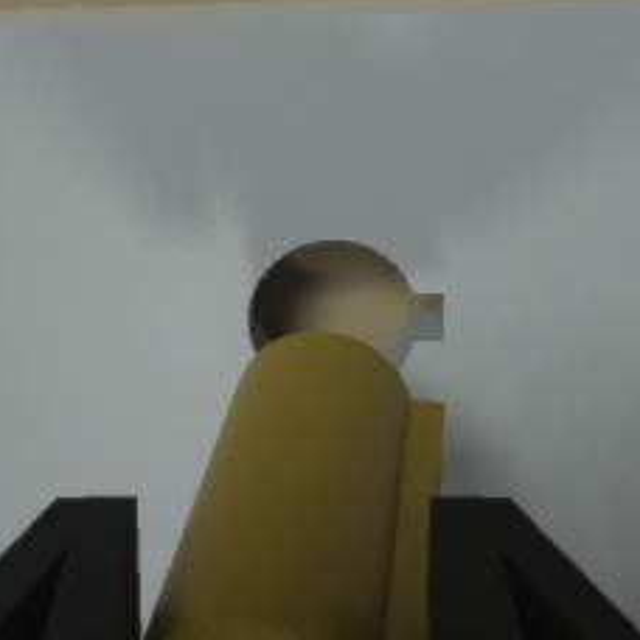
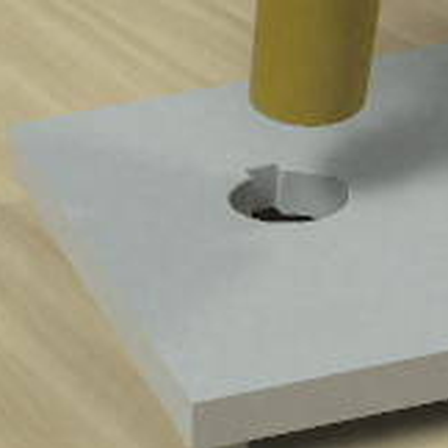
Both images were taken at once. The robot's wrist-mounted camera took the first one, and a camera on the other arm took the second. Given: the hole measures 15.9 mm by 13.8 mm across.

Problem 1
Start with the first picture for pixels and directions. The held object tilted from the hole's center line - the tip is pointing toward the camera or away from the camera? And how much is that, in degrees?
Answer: 0°
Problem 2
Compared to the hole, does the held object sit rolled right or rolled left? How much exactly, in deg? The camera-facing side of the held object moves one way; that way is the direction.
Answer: right, 2°
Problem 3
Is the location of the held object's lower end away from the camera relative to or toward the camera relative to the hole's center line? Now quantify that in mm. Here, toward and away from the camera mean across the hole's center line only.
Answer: away, 1.1 mm
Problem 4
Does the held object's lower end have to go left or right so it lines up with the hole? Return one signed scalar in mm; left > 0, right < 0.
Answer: -1.3
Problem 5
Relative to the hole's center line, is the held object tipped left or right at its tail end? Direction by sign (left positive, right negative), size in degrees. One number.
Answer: 9
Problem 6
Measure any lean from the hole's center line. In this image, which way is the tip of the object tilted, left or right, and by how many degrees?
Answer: Right, 9 degrees
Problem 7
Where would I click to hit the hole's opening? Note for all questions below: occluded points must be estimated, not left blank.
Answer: (333,321)
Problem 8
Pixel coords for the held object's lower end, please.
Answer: (323,414)
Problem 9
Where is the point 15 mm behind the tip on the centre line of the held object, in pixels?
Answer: (293,543)
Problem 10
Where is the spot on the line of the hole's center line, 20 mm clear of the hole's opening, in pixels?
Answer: (344,456)
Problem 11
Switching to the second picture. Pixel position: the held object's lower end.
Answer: (306,95)
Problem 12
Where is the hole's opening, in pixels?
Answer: (288,195)
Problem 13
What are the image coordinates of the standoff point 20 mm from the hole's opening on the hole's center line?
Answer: (295,27)
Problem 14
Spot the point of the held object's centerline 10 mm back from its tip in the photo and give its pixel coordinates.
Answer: (317,11)
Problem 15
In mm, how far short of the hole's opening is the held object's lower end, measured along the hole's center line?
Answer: 12.5 mm
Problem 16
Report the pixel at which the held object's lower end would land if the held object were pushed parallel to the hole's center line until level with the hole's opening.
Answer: (302,197)
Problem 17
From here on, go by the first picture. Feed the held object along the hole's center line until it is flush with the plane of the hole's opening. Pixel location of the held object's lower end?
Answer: (319,335)
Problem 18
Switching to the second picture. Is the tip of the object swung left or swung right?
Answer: It's swung left.
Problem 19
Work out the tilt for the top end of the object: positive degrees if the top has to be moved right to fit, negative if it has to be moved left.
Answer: -4°
